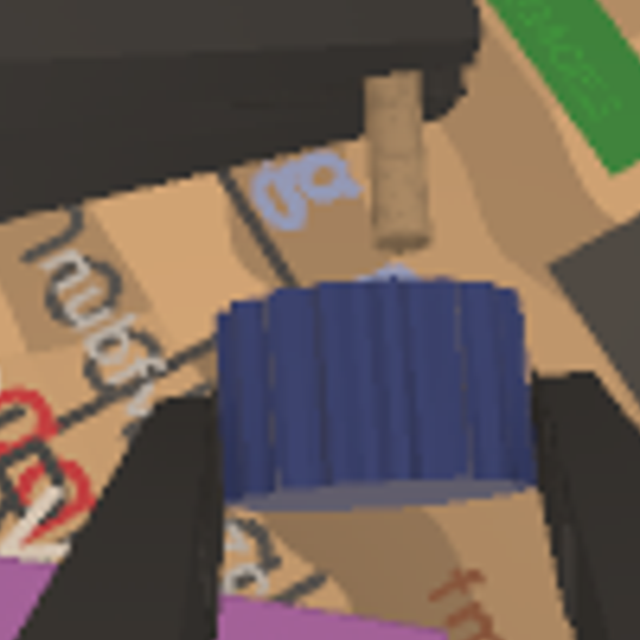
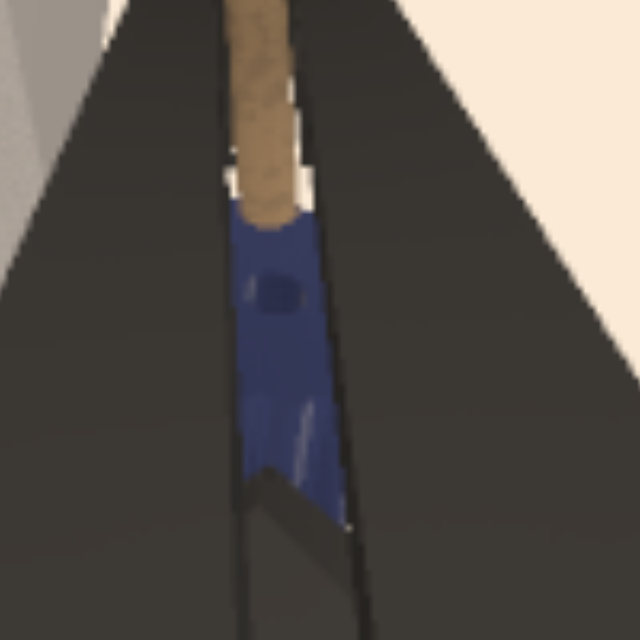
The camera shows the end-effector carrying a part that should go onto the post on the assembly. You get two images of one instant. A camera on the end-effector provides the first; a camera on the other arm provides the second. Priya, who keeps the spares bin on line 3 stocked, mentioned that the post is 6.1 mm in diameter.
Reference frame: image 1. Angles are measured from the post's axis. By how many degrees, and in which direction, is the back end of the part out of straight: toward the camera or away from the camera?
9.2°, away from the camera
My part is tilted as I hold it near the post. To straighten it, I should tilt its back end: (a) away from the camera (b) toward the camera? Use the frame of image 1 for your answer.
b
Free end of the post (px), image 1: (403, 243)
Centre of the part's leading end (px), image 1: (367, 309)
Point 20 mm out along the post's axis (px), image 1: (417, 425)
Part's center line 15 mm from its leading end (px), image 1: (377, 454)
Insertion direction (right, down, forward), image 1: [-0.05, -0.92, 0.39]
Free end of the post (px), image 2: (269, 208)
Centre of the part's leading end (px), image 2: (275, 293)
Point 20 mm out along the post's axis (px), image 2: (279, 361)
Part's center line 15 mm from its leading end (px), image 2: (260, 404)
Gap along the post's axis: 7 mm
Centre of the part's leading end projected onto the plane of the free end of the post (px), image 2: (272, 234)
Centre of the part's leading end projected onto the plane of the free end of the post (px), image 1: (363, 243)
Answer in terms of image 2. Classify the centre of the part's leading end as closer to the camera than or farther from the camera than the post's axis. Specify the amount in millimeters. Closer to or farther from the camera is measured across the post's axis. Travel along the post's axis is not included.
Closer, 4 mm
